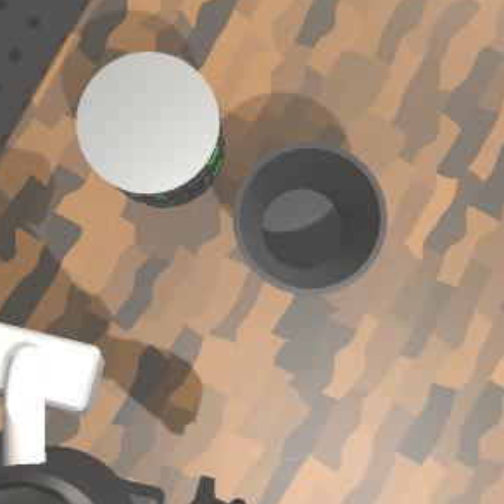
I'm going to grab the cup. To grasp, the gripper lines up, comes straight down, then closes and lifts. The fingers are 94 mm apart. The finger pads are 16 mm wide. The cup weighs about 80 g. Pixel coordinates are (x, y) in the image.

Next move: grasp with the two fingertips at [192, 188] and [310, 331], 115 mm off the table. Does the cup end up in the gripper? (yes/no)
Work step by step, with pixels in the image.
Way in: clear.
Between the pads: nothing. They close 2 mm short of it.
Answer: no
